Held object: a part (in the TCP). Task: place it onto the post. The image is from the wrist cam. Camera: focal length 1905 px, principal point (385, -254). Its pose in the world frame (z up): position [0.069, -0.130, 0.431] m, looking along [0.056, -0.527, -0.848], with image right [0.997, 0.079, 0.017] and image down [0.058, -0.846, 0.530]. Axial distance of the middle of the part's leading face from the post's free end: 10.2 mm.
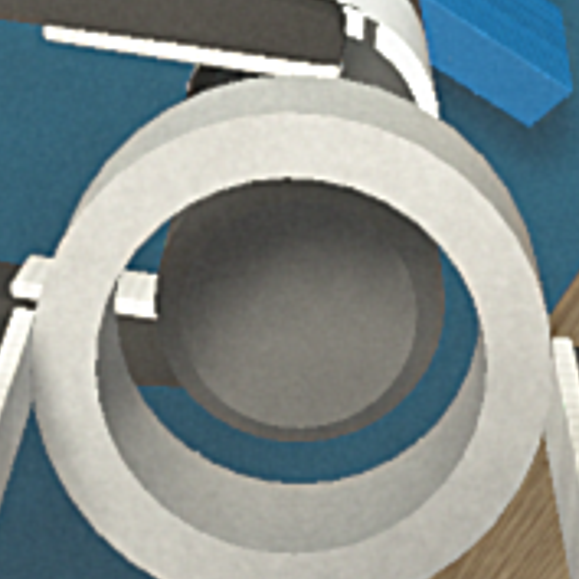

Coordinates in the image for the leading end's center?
(298, 310)
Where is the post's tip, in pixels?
(298, 315)
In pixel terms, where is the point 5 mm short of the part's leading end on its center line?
(293, 344)
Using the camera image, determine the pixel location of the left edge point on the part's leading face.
(55, 295)
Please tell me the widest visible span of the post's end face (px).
236 px
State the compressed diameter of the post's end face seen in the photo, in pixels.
225 px
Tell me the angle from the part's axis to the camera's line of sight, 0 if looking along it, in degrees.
23°
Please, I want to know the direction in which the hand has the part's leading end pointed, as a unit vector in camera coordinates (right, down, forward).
[0.00, -0.11, 0.99]
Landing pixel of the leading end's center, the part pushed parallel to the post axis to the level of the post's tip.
(301, 249)
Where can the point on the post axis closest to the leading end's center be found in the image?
(294, 382)
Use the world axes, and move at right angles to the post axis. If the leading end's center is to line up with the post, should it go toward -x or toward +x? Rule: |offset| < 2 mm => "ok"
ok
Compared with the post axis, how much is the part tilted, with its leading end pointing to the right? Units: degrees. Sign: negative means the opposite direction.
1
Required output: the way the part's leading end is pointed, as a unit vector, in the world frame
[0.05, -0.43, -0.90]
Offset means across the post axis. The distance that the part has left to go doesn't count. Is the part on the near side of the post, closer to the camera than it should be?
Yes
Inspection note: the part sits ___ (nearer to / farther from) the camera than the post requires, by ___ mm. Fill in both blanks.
Nearer to, 4.6 mm
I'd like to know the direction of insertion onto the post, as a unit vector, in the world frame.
[0.03, -0.43, -0.90]
